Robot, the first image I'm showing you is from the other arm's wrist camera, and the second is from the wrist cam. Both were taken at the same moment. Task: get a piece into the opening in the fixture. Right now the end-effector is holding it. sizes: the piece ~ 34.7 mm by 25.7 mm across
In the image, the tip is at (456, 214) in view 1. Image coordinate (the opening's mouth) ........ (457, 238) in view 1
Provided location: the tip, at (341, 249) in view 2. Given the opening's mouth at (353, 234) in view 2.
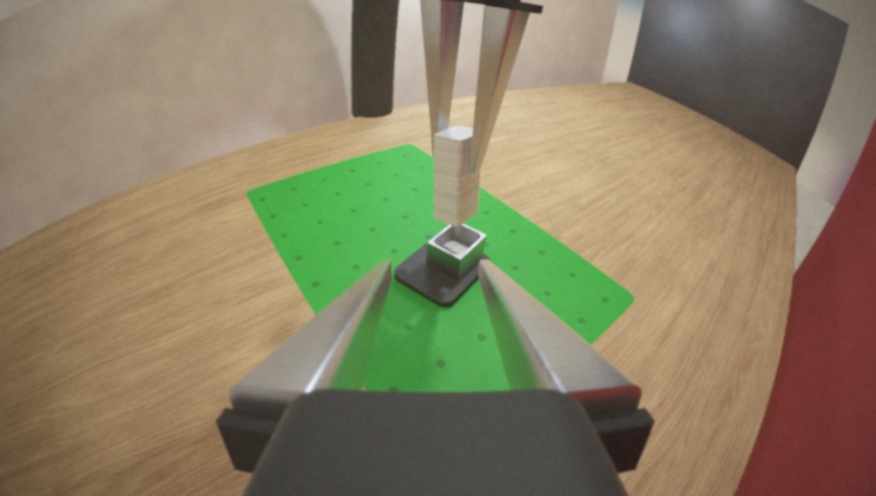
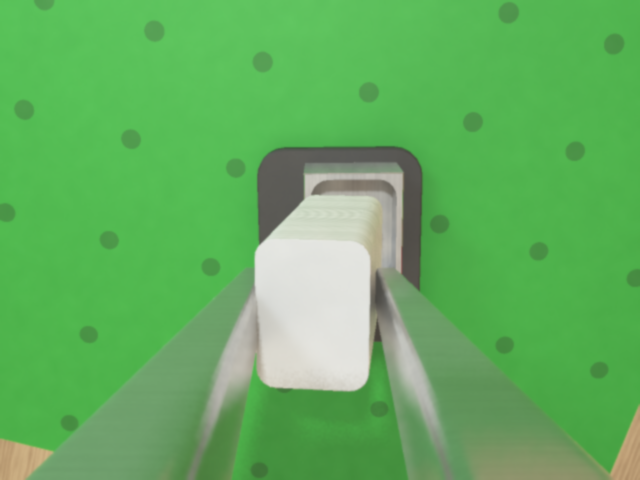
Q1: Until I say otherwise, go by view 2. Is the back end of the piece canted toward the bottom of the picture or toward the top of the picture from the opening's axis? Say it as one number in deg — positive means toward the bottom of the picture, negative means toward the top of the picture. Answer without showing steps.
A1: -3
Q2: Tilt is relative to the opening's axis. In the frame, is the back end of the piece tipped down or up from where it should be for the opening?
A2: up
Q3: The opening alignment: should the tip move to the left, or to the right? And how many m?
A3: Right, 0.0049 m
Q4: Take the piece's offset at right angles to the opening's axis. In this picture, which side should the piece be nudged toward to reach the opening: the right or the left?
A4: It should be nudged toward the right.
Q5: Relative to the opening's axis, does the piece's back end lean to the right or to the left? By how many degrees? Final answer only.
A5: Left, 7°
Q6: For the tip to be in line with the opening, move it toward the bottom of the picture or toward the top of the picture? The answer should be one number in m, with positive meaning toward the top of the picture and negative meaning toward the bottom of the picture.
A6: -0.0005
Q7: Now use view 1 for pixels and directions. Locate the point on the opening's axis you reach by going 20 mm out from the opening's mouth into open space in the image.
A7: (460, 219)
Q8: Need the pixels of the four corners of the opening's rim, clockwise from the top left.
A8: (430, 242), (455, 222), (483, 235), (460, 257)
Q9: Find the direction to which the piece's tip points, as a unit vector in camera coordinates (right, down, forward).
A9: [0.00, 0.84, 0.55]
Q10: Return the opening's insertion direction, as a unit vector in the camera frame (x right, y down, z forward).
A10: [-0.07, 0.77, 0.63]
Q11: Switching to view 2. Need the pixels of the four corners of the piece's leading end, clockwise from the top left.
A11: (301, 194), (382, 196), (380, 304), (301, 301)
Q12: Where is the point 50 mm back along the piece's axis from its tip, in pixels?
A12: (323, 291)
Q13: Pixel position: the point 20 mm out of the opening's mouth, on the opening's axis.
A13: (356, 249)
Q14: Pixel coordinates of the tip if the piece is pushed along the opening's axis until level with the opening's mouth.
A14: (339, 233)
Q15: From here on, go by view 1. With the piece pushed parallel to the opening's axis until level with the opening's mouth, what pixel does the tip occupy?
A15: (453, 235)
